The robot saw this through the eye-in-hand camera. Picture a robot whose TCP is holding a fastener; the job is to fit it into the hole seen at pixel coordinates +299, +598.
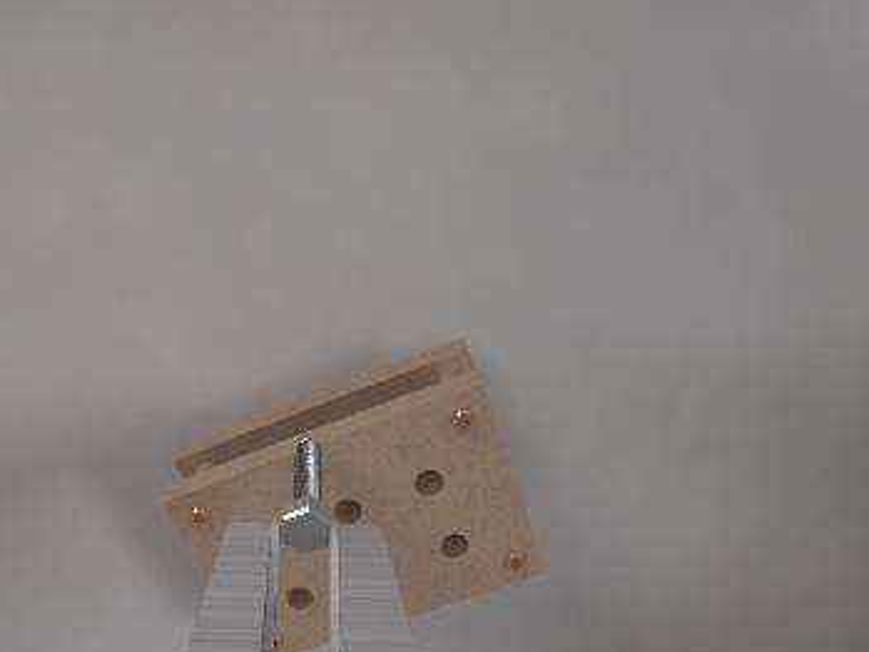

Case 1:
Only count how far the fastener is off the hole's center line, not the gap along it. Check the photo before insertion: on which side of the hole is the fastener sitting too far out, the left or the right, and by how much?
The right, 1.2 mm
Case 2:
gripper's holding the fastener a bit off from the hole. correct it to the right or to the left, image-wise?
to the left
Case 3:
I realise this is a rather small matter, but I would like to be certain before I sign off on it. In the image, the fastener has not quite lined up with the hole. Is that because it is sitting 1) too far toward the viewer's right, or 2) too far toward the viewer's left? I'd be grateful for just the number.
1
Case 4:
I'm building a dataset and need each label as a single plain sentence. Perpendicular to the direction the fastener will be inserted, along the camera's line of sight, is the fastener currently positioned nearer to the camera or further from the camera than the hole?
It is positioned nearer to the camera.
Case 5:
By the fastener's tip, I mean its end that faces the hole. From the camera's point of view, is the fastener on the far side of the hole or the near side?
The near side
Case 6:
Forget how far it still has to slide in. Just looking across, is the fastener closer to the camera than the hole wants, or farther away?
closer
